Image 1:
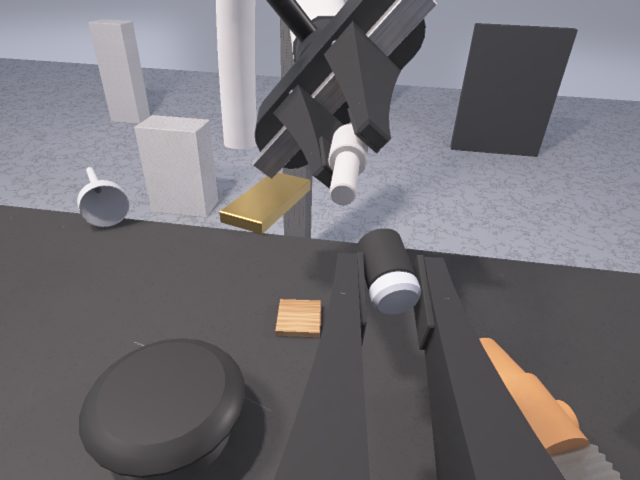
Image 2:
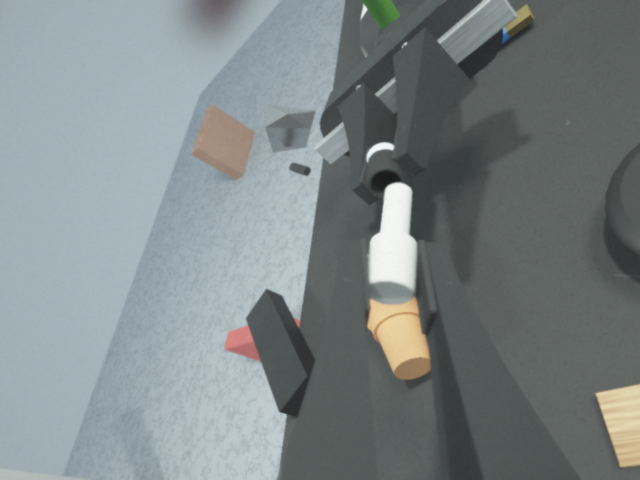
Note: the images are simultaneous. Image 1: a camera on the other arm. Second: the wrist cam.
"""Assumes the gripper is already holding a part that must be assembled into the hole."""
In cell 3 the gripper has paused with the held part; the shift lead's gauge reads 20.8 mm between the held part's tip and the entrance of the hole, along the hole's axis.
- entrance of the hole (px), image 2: (385, 184)
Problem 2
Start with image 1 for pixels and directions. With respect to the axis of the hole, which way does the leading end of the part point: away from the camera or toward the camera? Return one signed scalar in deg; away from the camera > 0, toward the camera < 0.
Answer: -11.4
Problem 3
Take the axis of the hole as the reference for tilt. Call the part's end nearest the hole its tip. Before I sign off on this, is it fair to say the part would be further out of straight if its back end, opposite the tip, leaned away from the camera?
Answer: Yes
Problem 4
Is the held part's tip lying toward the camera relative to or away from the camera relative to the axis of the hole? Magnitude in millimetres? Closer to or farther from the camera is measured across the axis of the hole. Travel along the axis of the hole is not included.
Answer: toward, 6.6 mm
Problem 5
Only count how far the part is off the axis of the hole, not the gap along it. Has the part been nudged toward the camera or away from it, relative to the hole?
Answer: Toward it
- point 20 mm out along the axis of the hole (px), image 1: (365, 203)
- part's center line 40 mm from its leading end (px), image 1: (350, 142)
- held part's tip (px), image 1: (342, 195)
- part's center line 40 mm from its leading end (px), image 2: (389, 287)
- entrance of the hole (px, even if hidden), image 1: (378, 243)
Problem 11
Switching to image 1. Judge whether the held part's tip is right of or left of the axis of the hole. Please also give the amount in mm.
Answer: left, 6.9 mm
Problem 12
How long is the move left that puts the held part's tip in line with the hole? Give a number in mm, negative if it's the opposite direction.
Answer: -6.9
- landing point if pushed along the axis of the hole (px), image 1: (354, 237)
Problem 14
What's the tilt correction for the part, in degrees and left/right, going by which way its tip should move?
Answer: 13.0° right
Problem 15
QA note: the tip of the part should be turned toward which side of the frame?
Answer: Right
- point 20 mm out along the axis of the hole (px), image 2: (388, 211)
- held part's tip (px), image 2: (398, 191)
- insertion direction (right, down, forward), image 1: [0.15, 0.72, -0.68]
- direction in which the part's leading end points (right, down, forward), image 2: [0.17, -0.79, 0.58]
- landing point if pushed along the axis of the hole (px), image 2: (395, 164)
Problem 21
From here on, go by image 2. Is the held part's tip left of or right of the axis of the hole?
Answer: right
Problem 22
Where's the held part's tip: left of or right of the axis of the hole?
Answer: right
